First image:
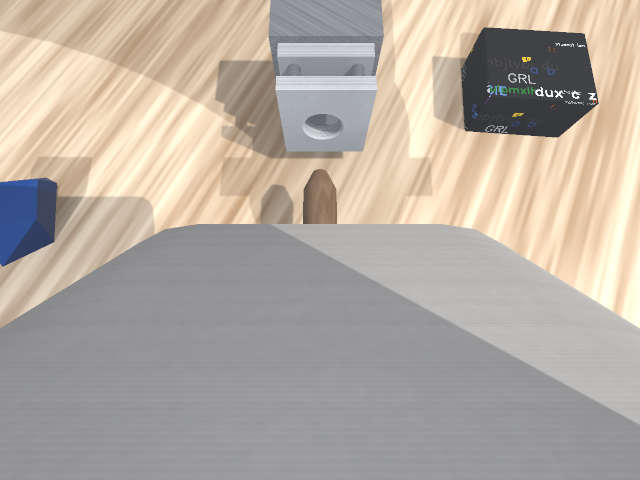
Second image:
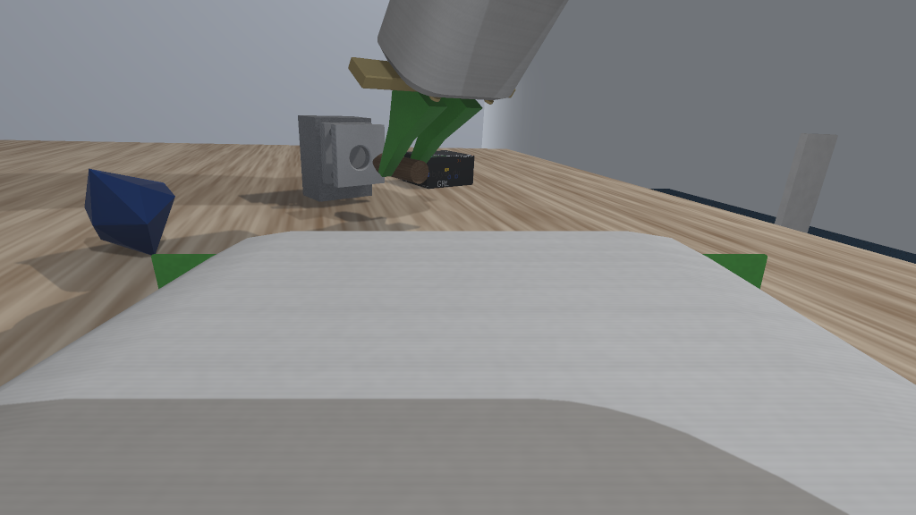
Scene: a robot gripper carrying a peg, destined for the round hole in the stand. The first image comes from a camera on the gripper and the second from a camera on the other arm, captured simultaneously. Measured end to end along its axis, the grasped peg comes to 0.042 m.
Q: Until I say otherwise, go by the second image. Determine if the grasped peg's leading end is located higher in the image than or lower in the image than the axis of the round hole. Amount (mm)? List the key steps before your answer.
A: Leading end at (376, 162), round hole at (360, 157)
Gap along the axis ≈ 20.1 mm
Pushed straight in, it lands at (358, 158)
Its miss has a component of 0.5 px down in the image
Scale that way ≈ 1.6 px/mm
Offset = 0.5 / 1.6 = 0.3 mm
Final answer: 0.3 mm lower
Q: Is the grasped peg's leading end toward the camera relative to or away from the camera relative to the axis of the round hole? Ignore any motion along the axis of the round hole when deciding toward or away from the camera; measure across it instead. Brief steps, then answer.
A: The second image: leading end at (376, 162), round hole at (360, 157)
The first image: leading end at (320, 172), round hole at (322, 127)
Let g be the gap along the axis, d the offset away from the second image's camera, and s the offset downward in the second image
s ≈ 0.3 mm
In the second image it looks 9.6 mm out along the axis: 0.52 g + 0.85 d = 9.6
In the first image it looks 16.2 mm out along the axis: 0.81 g + 0.15 d + 0.57 s = 16.2
Solving: g = 20.0 mm, d = -0.9 mm
Final answer: Toward
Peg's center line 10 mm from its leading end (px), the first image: (320, 196)
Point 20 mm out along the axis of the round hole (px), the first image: (323, 172)
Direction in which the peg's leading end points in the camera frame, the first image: [0.00, -0.96, 0.29]
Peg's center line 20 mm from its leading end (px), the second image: (395, 166)
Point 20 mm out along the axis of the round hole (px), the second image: (378, 162)
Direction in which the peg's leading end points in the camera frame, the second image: [-0.68, -0.27, 0.68]
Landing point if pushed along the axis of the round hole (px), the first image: (320, 127)
